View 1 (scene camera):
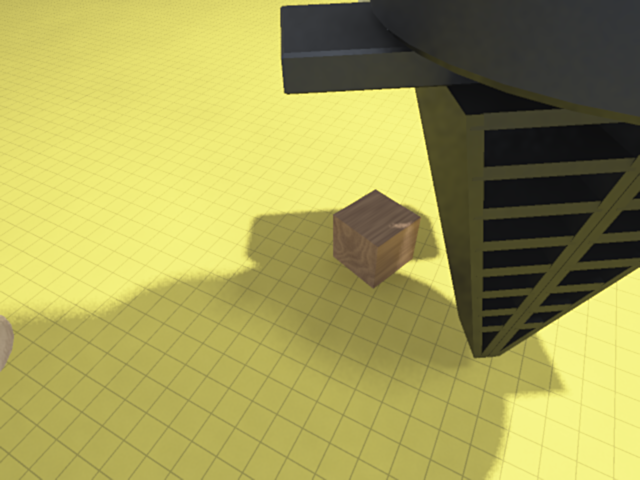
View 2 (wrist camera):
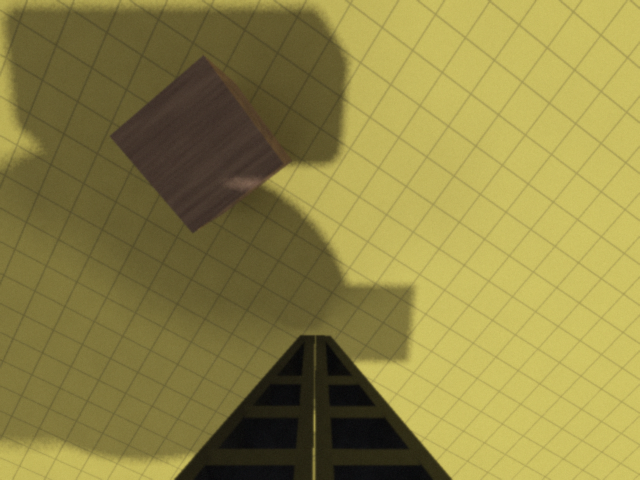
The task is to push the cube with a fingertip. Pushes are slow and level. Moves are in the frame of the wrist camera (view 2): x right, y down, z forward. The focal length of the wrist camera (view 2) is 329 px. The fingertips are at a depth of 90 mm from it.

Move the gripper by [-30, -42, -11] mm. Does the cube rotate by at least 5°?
Yes

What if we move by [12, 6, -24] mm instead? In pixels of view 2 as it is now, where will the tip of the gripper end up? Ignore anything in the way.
[374, 432]

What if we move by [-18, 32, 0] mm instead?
[249, 476]

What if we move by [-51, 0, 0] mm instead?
[128, 360]
